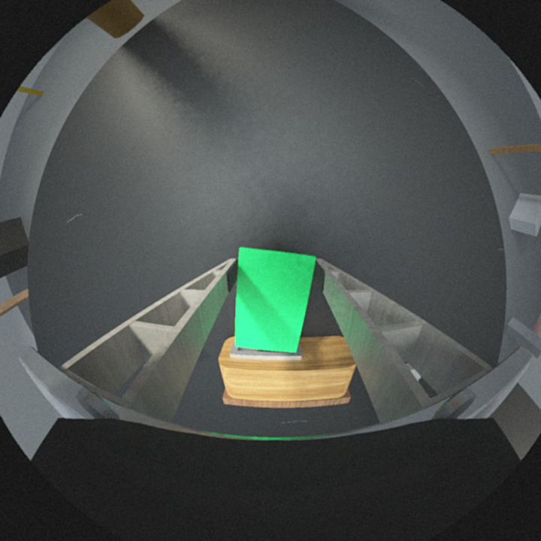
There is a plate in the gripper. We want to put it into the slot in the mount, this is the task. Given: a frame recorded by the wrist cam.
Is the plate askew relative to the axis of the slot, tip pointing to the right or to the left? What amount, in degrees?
left, 7 degrees
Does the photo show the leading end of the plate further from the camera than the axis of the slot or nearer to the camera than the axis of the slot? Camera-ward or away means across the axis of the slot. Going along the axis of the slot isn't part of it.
nearer
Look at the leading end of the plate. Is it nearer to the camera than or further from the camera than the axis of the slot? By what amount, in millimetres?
nearer, 14.1 mm
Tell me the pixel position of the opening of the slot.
[265, 349]
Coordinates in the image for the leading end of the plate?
[265, 348]
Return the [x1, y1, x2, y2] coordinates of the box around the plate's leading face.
[235, 343, 295, 352]
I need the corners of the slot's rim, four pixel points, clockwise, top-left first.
[238, 345], [293, 347], [294, 351], [237, 350]
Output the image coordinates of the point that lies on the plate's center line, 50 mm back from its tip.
[273, 284]
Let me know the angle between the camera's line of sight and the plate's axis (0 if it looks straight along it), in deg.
48 degrees
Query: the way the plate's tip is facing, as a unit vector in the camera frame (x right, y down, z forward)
[-0.12, 0.95, 0.30]
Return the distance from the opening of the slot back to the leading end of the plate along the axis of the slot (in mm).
13.1 mm
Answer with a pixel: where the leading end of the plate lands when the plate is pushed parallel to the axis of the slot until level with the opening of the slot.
[266, 361]
